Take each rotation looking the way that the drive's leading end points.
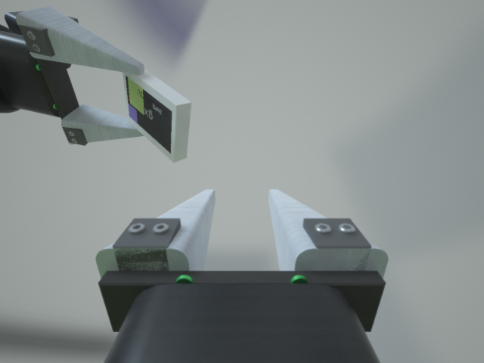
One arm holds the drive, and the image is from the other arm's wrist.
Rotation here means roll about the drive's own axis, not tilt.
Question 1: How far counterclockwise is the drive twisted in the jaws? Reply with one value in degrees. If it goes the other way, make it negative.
+5
